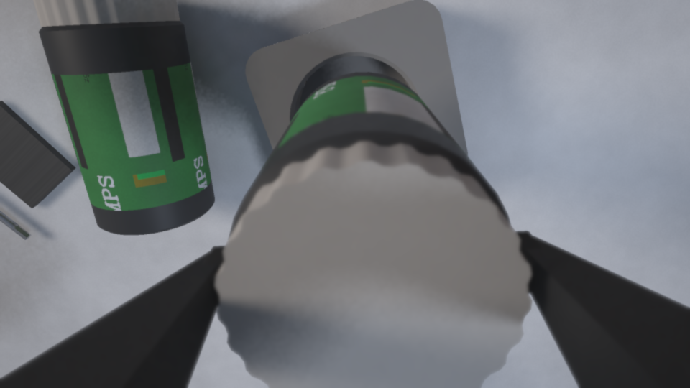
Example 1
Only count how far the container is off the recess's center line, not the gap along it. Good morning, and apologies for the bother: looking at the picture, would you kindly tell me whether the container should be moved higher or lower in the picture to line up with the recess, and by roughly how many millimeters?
Higher, by 2 mm

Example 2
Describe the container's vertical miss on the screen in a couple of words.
Too far down

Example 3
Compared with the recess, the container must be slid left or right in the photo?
Left

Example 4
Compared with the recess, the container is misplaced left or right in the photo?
Right
